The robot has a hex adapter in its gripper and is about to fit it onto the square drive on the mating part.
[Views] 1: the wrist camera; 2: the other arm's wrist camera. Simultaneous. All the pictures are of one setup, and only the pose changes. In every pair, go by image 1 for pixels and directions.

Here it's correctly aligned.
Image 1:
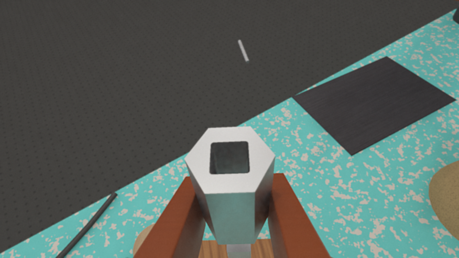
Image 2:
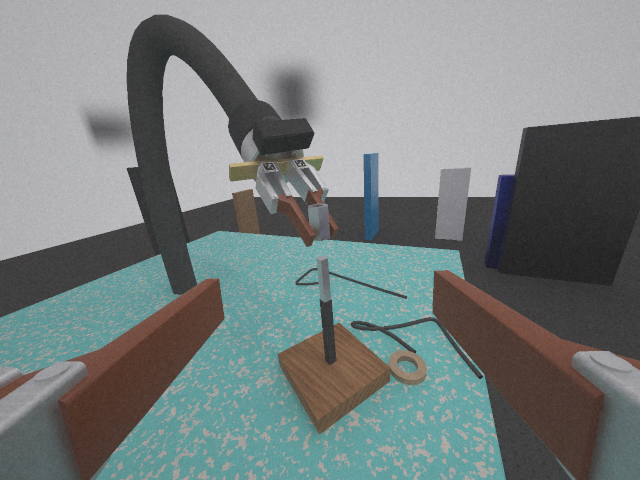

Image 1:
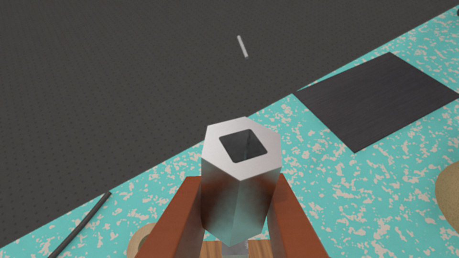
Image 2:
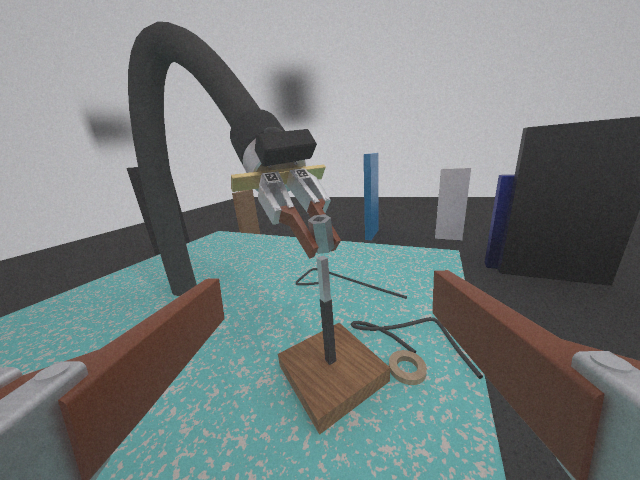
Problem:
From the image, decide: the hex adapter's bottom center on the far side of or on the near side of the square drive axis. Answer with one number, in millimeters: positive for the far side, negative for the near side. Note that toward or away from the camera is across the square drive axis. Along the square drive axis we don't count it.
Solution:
4
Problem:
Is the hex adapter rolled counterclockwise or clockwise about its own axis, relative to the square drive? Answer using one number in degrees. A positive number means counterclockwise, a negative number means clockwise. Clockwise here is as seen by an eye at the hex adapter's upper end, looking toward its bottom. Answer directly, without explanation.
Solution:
25
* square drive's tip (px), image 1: [234, 241]
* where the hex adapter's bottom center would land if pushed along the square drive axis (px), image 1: [234, 229]
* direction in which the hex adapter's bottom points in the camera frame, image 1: [-0.08, 0.73, 0.68]

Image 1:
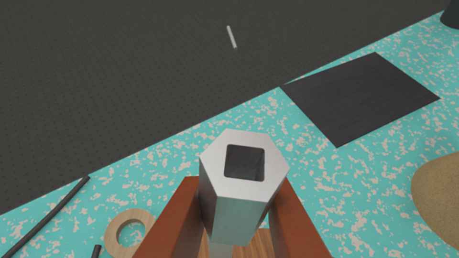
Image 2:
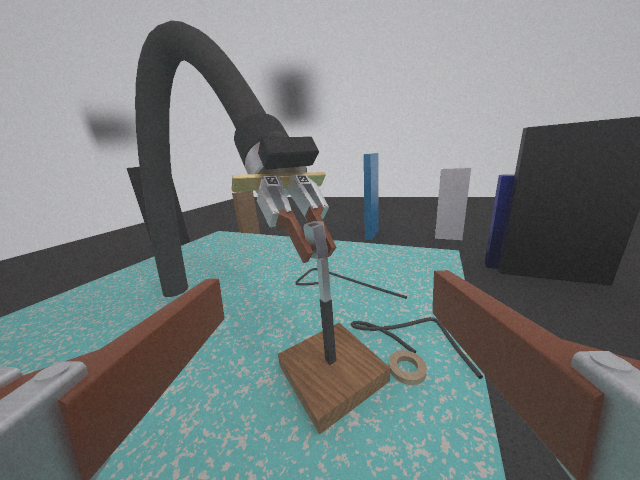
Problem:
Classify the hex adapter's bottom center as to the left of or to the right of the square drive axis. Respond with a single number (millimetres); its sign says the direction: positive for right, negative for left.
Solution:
4
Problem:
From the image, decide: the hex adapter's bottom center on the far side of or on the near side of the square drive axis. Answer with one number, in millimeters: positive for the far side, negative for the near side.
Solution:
0
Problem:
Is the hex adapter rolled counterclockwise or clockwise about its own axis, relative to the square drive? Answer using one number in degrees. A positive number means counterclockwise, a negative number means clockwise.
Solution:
-5
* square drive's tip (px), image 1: [220, 221]
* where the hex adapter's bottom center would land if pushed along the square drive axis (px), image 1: [230, 221]
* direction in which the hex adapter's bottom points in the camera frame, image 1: [-0.10, 0.62, 0.78]

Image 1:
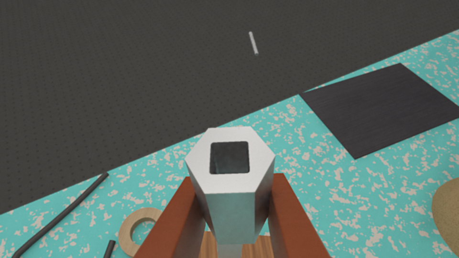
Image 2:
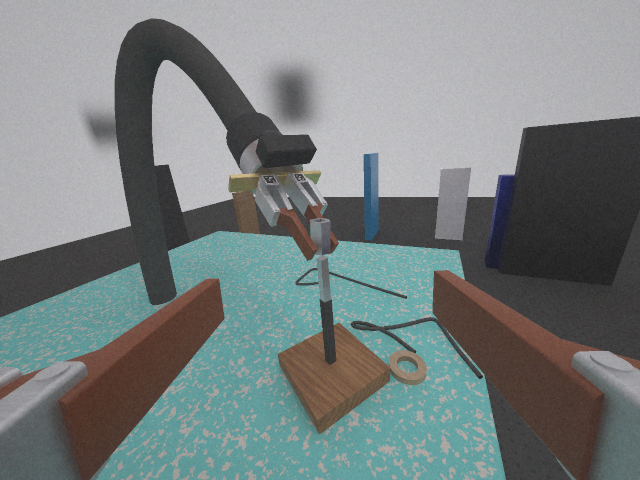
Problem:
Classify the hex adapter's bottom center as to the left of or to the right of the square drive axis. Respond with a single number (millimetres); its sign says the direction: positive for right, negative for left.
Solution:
2
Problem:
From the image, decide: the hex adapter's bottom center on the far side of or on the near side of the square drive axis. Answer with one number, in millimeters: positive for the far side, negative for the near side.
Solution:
1
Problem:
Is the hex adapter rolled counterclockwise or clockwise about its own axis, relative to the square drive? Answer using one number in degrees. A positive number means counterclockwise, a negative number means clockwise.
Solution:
5
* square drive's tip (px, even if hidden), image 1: [230, 226]
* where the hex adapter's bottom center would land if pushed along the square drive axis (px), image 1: [235, 224]
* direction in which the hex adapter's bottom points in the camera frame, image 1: [0.06, 0.65, 0.75]

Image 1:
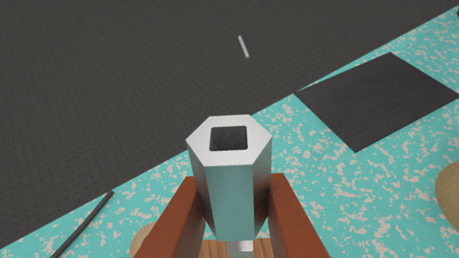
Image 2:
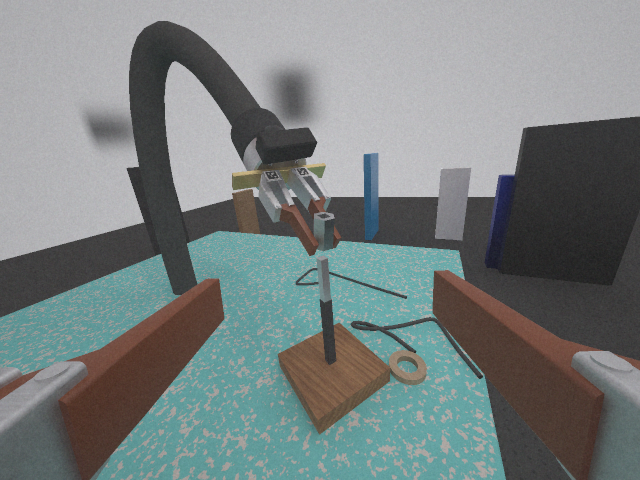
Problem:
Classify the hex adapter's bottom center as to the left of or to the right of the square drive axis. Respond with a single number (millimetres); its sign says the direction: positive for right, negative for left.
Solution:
0
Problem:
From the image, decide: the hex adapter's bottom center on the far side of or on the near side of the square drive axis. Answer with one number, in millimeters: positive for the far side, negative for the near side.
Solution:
3
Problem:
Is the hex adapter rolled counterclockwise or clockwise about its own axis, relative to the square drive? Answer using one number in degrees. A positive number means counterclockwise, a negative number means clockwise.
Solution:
0
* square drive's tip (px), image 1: [239, 238]
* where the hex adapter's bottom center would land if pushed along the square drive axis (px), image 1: [237, 230]
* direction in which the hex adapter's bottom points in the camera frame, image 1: [0.07, 0.78, 0.63]

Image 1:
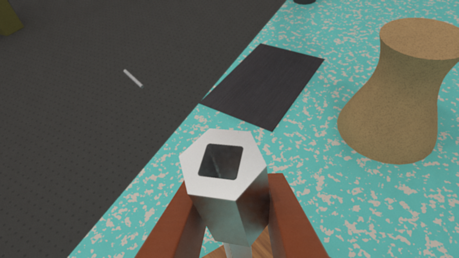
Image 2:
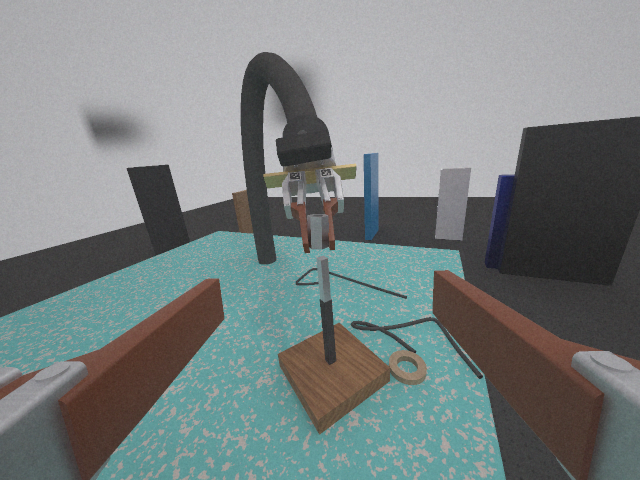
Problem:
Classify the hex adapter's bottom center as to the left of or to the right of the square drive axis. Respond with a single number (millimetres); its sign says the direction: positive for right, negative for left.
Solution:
2
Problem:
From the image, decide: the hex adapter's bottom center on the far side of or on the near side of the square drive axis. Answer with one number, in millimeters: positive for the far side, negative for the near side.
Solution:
-4
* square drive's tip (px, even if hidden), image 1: [232, 221]
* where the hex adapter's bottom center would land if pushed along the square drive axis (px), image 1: [240, 230]
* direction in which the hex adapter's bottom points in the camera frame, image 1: [0.15, 0.63, 0.76]
